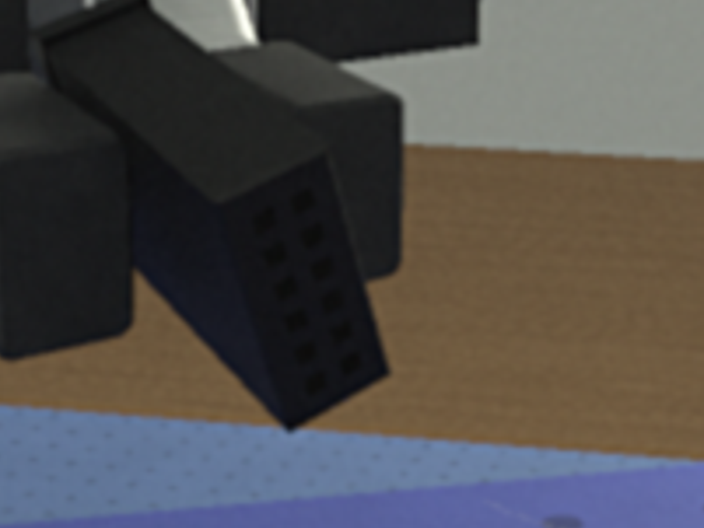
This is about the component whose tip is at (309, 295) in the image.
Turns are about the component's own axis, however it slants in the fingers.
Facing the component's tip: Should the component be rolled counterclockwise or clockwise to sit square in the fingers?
clockwise
